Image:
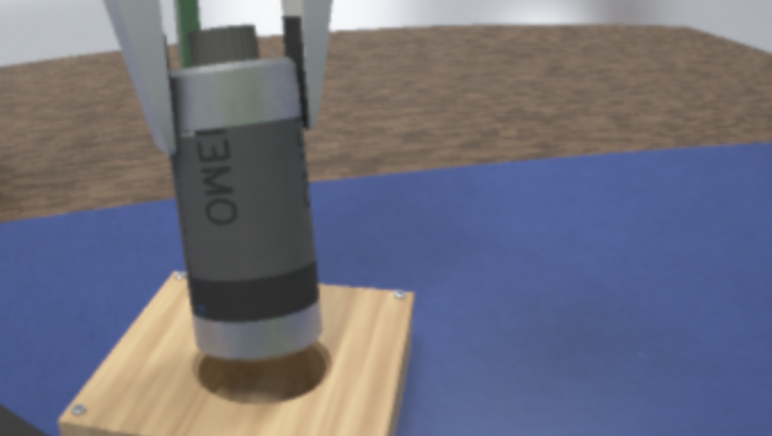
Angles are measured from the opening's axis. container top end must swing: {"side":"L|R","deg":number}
{"side":"R","deg":4}

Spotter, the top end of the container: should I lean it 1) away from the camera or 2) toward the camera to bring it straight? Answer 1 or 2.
2
